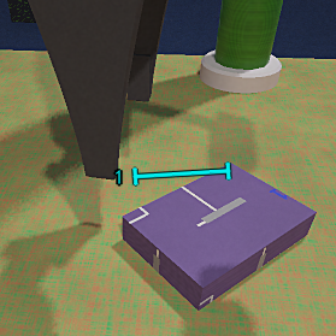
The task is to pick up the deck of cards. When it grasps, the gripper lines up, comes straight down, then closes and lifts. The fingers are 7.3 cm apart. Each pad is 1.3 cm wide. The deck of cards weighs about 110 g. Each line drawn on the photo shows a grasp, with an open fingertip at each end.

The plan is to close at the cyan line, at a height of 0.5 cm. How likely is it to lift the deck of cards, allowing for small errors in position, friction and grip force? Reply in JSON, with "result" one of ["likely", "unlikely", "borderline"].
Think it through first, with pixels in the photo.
Open fingertips: (135, 176) and (228, 170)
Way in: clear.
Between the pads: nothing. They close 0.5 cm to the side of it.
Answer: {"result": "unlikely"}
